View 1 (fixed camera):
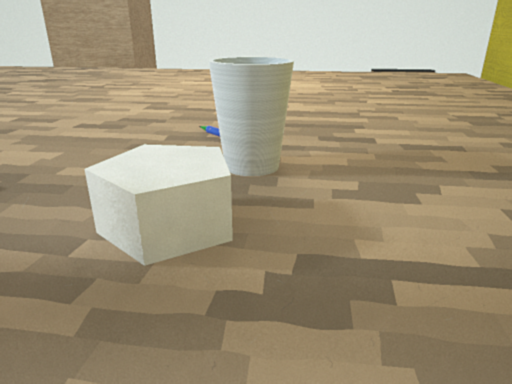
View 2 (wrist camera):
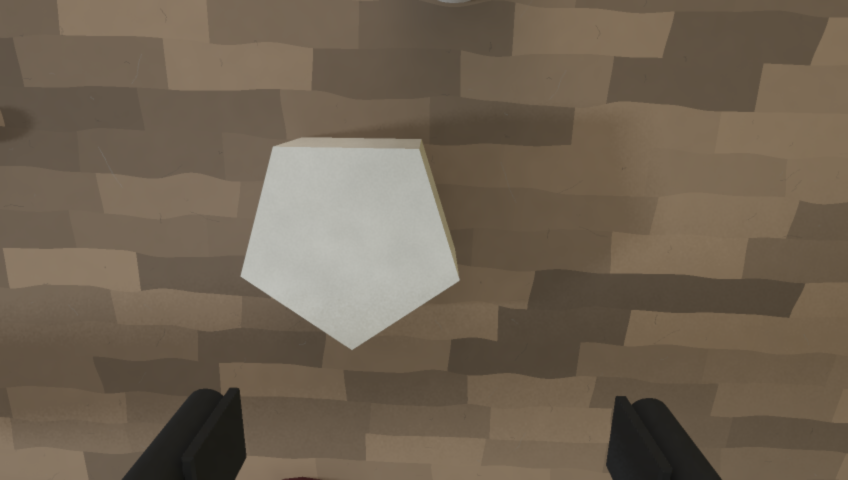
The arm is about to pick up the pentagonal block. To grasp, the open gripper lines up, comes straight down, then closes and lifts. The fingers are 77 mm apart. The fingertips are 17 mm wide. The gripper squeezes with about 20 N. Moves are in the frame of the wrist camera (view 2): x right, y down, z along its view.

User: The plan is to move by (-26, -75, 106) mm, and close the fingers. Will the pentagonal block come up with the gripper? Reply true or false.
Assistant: true

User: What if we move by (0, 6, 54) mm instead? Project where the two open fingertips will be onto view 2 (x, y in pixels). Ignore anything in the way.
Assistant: (305, 379) and (546, 384)

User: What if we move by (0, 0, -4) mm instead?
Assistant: (237, 428) and (616, 437)

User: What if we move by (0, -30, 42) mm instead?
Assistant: (295, 268) and (556, 272)

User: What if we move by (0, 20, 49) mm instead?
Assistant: (301, 430) and (550, 435)

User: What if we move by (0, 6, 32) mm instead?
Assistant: (286, 401) and (565, 407)
